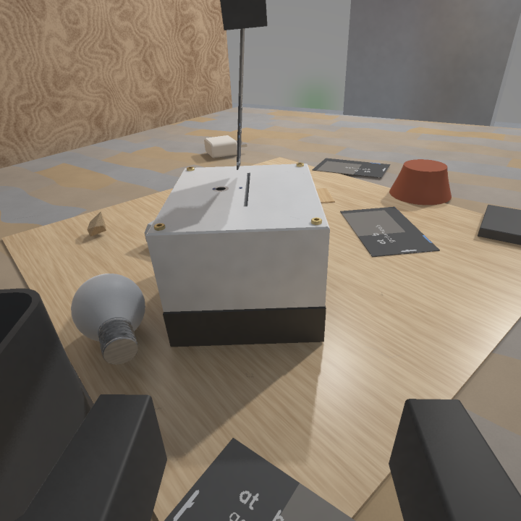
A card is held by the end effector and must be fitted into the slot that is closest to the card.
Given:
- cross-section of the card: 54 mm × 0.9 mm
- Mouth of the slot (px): [247, 187]
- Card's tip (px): [238, 166]
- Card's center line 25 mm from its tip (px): [240, 119]
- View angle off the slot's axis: 69.8°
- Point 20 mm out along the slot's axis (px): [245, 153]
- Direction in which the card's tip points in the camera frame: [-0.05, 0.95, 0.30]
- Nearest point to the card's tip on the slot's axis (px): [245, 165]
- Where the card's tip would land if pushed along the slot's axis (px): [240, 189]

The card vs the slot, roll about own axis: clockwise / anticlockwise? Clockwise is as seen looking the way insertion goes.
Anticlockwise

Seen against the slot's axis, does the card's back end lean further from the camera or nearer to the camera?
Further

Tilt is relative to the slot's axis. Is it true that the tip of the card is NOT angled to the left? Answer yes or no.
no

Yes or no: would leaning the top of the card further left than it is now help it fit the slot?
yes

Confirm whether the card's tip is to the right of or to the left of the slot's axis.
Left
